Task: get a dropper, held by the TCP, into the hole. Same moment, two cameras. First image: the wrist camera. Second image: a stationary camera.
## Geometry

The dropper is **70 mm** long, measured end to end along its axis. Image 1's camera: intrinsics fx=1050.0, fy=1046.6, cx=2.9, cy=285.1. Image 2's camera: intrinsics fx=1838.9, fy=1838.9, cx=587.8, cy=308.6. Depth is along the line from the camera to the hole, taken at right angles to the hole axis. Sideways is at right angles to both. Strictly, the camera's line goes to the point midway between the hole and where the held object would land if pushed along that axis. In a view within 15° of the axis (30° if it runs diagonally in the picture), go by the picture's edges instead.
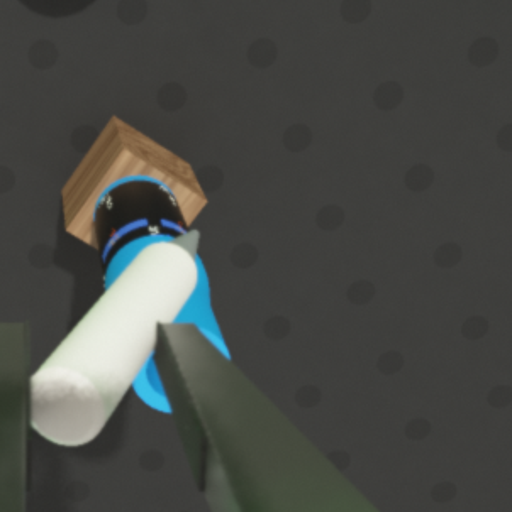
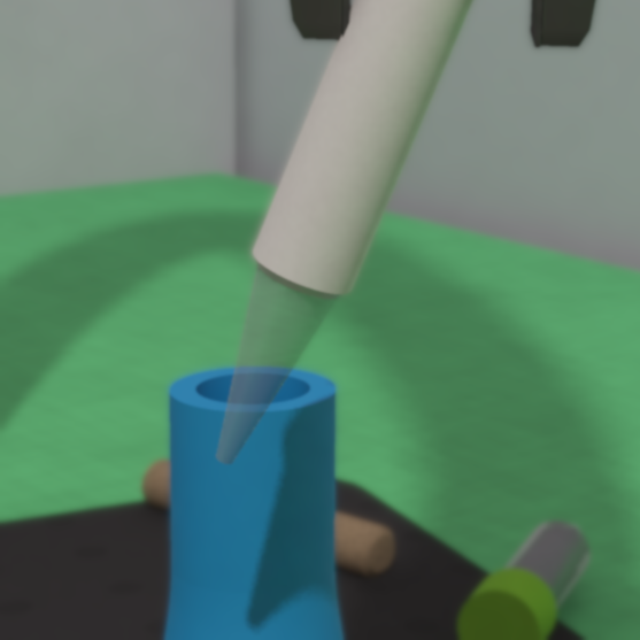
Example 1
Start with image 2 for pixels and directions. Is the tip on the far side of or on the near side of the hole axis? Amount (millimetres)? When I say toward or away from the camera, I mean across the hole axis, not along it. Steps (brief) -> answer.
Image 2: tip at (224, 460), hole at (253, 388)
Image 1: tip at (194, 234), hole at (180, 370)
Let g be the gap along the axis, d the offset away from image 2's camera, and s the offset to the right in image 2
s ≈ -3.1 mm
In image 2 it looks -7.1 mm out along the axis: 0.96 g + 0.28 d = -7.1
In image 1 it looks -22.3 mm out along the axis: 0.49 g + 0.85 d - 0.19 s = -22.3
Solving: g = 0.6 mm, d = -27.2 mm
Answer: 27.2 mm to the near side
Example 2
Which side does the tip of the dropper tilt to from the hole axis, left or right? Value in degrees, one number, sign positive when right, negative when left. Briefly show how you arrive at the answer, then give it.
Tip at (224, 460)
30 mm back along its center line: (337, 186)
If it were straight, that would be at (221, 159)
The difference has a component of 114.7 px right
At about 10.64 px/mm, that's 114.7 / 10.64 = 10.8 mm
Its tail end leans asin(10.8 / 30) = 21° that way, so its tip points left
Answer: -21
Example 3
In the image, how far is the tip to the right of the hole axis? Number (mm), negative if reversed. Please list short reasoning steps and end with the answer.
Tip at (224, 460), hole at (253, 388)
Gap along the axis ≈ 0.5 mm
Pushed straight in, it lands at (224, 464)
Its miss has a component of 29.3 px left
Scale that way ≈ 9.59 px/mm
Offset = 29.3 / 9.59 = 3.1 mm
Answer: -3.1
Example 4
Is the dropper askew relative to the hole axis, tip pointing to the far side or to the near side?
Far side
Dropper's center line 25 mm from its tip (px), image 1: (158, 281)
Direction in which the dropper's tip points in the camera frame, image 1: [0.38, -0.34, 0.86]
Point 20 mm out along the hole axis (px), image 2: (252, 214)
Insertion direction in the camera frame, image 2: [-0.04, 0.97, 0.23]
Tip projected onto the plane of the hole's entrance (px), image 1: (194, 233)
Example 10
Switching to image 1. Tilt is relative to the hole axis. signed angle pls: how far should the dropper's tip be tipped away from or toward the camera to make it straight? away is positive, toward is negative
-10°
